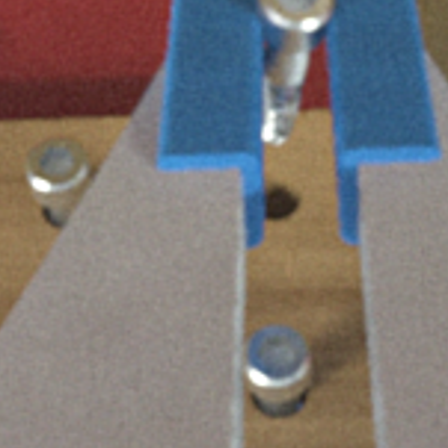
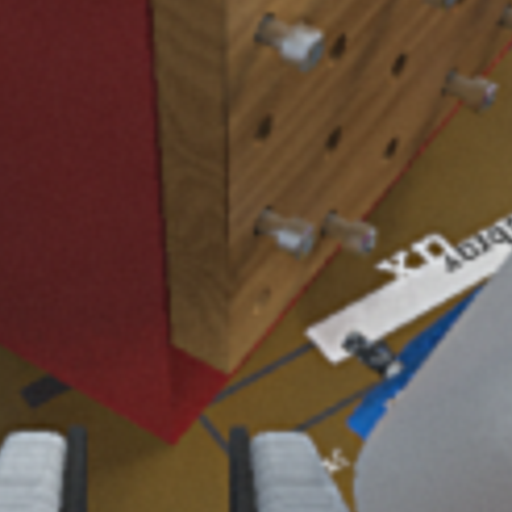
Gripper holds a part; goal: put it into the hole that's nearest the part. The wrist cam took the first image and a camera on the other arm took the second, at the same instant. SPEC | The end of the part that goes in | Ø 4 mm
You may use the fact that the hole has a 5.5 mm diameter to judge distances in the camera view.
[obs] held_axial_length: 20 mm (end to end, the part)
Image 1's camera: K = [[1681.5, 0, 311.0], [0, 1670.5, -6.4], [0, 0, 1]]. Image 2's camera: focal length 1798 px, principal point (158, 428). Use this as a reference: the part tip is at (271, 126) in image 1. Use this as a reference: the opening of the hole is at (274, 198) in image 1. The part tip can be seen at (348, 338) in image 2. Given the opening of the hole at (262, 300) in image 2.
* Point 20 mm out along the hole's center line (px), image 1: (268, 91)
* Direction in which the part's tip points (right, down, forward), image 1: [-0.12, 0.60, 0.79]
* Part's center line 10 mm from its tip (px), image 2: (394, 371)
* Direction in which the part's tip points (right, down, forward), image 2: [-0.72, -0.56, 0.41]
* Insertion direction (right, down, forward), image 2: [-0.81, -0.47, 0.36]
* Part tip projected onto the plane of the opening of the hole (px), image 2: (261, 292)
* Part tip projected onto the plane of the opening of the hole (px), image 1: (277, 219)

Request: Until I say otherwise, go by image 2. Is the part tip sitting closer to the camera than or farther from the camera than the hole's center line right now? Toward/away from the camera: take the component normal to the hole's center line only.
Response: Closer

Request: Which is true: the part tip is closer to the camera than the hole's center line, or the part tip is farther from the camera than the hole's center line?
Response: Closer

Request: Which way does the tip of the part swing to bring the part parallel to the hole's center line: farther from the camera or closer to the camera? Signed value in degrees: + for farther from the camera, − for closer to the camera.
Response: -4

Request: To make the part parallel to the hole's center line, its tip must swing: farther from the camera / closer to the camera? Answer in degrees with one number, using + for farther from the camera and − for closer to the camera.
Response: -4

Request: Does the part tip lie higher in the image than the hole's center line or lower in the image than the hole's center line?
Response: Higher

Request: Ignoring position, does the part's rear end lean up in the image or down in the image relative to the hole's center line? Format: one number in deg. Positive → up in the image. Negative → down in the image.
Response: -7

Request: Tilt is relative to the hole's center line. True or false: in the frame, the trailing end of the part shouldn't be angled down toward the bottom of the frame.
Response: True
